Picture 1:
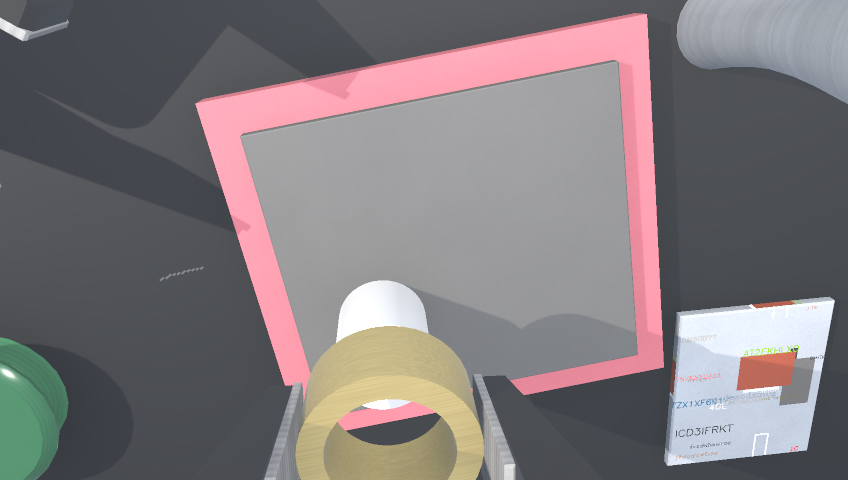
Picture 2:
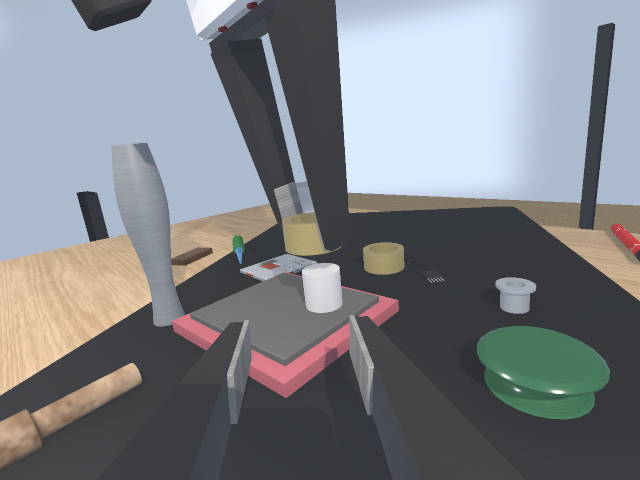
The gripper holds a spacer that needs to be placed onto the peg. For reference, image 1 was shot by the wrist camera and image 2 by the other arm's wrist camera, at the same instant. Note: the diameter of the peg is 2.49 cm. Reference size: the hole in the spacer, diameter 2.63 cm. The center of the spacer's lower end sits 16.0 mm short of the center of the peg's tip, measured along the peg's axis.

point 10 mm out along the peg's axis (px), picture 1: x=384, y=391
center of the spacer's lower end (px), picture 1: x=388, y=397
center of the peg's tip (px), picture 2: x=320, y=269
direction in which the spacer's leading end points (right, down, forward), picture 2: [0.10, 0.96, 0.26]
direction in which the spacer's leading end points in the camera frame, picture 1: [-0.07, -0.36, 0.93]
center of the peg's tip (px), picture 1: x=383, y=367
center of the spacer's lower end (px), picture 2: x=314, y=246
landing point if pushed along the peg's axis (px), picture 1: x=387, y=359
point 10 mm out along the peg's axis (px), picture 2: x=319, y=254
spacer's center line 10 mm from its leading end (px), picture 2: x=312, y=231
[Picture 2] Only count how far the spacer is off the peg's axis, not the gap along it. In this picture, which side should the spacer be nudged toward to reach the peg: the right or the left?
It should be nudged toward the right.
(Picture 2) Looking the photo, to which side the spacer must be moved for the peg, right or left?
Right
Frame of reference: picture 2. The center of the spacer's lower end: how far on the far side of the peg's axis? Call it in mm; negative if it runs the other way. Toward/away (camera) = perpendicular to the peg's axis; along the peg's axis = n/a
-0.5
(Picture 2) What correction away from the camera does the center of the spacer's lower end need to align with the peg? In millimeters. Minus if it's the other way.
0.5
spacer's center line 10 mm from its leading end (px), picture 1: x=389, y=426
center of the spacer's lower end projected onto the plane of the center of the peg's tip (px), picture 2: x=316, y=269
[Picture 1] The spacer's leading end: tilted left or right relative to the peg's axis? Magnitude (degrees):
0°
